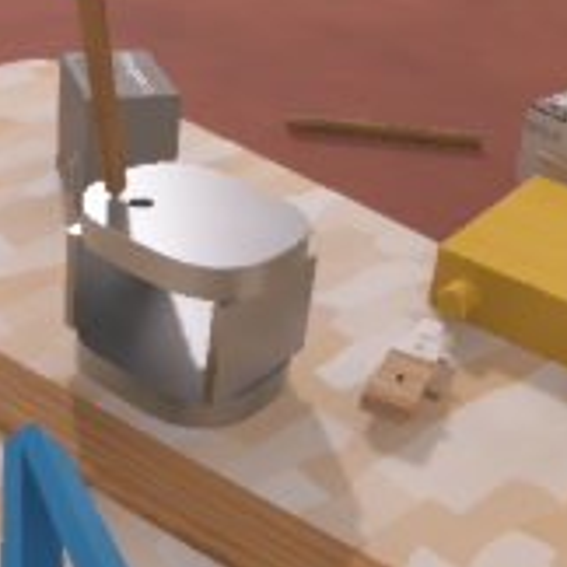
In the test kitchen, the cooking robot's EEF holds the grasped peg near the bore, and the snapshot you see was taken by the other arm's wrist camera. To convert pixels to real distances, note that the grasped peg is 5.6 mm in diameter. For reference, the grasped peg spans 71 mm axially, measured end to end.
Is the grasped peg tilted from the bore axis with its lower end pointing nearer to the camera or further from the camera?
Further
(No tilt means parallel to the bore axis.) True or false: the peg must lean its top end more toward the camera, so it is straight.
False
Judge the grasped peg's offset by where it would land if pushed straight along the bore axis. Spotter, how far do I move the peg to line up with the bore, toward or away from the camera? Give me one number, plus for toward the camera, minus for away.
+2.7 mm
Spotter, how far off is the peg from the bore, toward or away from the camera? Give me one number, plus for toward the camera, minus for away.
-2.7 mm
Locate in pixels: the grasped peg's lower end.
[116, 193]
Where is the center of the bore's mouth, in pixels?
[141, 202]
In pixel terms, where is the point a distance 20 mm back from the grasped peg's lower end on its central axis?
[106, 119]
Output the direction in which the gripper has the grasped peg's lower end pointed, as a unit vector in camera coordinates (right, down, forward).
[0.17, 0.79, 0.59]
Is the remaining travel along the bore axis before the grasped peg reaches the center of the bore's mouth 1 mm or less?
Yes
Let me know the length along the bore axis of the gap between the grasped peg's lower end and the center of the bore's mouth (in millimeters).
0.5
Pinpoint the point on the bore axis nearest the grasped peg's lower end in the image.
[141, 200]
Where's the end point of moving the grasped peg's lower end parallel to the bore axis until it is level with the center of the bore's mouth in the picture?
[116, 195]
